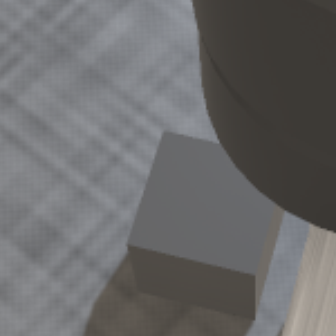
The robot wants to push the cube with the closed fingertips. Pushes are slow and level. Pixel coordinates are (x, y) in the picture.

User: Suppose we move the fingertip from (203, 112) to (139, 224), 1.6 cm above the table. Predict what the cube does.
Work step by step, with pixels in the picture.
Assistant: In the picture, it goes mostly down.
The center of mass is at (210, 227).
The push's line passes left of the center of mass.
Pushing down, left of the center of mass, turns it counterclockwise.
Answer: It slides, and turns counterclockwise by about 55° (seen from above).
